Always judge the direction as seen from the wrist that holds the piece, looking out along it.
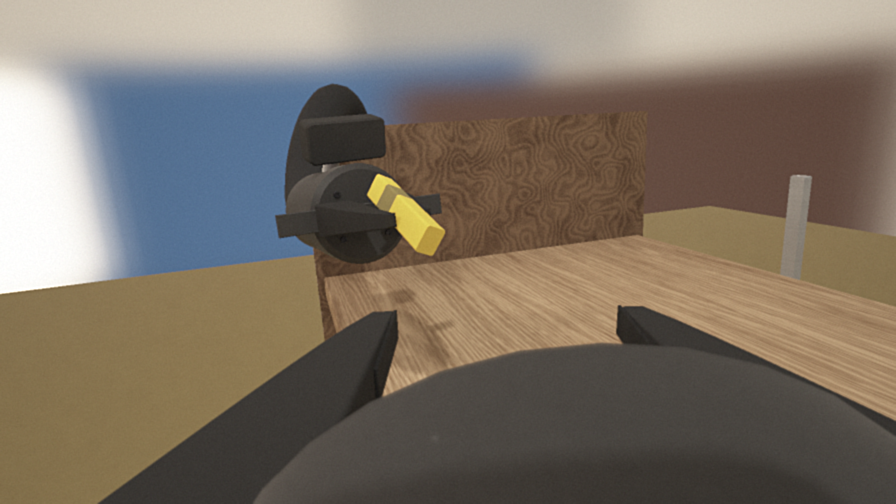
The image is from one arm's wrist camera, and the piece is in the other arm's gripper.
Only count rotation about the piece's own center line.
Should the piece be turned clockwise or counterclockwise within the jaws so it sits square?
Clockwise
